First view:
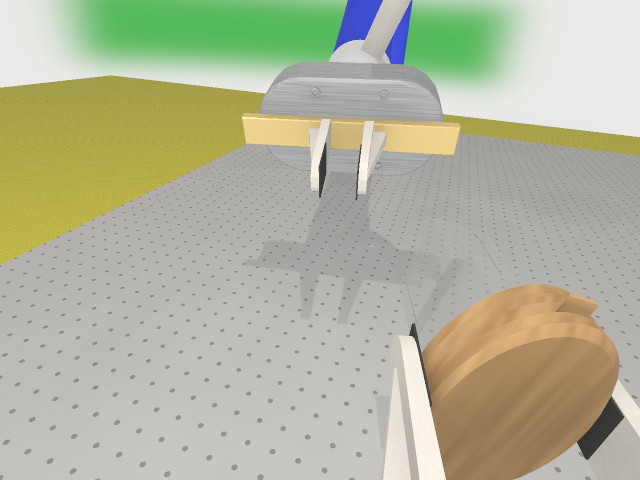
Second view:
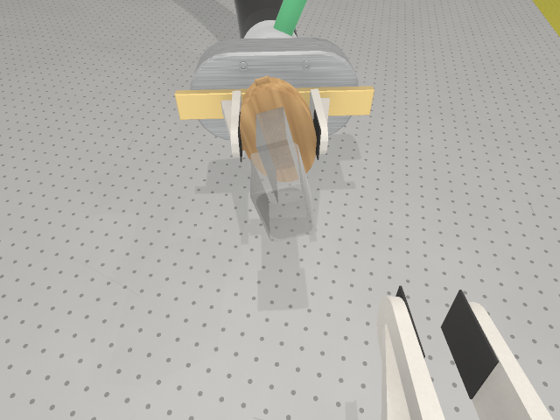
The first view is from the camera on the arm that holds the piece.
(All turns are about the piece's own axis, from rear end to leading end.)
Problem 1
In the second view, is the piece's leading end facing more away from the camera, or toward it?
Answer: toward

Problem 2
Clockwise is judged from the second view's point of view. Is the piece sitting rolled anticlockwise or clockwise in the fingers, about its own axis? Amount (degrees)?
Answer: anticlockwise, 15.0°

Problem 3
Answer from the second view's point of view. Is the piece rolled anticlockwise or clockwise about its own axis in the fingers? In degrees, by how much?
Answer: anticlockwise, 15.0°

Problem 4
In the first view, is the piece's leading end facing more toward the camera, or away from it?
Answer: away

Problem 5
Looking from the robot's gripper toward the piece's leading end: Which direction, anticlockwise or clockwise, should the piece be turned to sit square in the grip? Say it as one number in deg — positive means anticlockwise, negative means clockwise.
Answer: 15.0

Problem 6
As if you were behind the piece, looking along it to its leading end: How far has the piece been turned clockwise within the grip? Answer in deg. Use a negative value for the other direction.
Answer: 15.0
